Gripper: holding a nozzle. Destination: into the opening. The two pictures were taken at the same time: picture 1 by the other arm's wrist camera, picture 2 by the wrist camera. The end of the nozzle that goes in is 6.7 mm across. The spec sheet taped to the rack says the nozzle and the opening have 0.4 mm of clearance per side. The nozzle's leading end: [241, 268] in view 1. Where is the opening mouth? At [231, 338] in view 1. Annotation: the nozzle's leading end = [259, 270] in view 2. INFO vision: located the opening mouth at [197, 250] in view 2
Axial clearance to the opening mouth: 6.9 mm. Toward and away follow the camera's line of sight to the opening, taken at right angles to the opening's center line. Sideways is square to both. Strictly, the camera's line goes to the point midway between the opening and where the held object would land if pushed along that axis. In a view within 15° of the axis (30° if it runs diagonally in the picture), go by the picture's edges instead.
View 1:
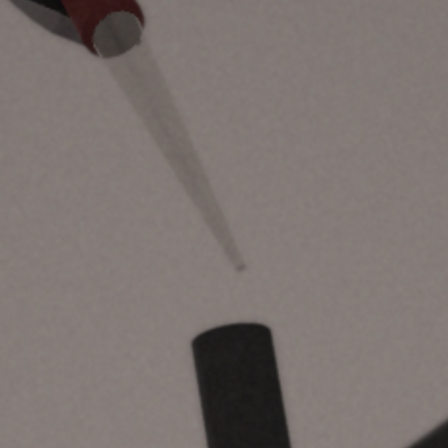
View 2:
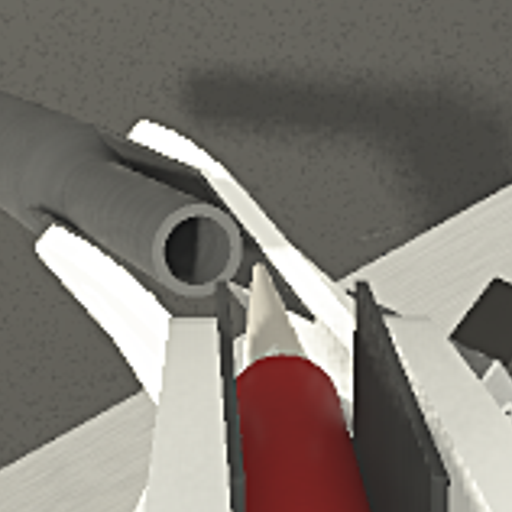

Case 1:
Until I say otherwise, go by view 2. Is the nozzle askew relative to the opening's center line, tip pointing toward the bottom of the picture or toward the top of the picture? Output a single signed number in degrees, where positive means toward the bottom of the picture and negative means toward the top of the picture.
-12.5
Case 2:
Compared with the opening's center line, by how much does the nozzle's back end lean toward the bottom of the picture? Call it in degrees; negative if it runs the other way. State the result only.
12.5
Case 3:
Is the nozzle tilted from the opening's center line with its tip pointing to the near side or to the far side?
Far side
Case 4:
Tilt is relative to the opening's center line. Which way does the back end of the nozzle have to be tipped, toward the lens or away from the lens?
Away from the lens
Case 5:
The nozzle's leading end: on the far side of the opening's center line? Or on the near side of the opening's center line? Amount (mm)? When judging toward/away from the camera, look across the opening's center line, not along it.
4.3 mm to the far side
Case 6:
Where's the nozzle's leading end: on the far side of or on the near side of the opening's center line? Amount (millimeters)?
4.3 mm to the far side
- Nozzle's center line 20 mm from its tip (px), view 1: [174, 142]
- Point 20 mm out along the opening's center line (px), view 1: [206, 185]
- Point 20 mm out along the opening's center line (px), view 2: [264, 287]
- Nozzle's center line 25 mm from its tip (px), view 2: [272, 347]
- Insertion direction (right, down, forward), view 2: [-0.29, -0.17, 0.94]
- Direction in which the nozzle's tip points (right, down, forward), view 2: [0.01, -0.26, 0.97]
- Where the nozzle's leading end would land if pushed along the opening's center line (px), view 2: [237, 258]
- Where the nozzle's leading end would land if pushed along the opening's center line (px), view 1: [250, 323]
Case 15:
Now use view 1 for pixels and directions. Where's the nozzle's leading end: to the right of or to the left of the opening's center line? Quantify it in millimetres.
2.6 mm right
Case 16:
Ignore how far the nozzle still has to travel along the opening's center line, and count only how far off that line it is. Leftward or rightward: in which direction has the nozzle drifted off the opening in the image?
Rightward
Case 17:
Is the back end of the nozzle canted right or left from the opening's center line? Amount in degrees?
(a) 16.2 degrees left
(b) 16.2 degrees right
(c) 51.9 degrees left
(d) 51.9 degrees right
a
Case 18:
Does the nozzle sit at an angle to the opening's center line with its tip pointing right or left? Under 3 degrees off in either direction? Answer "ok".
Right
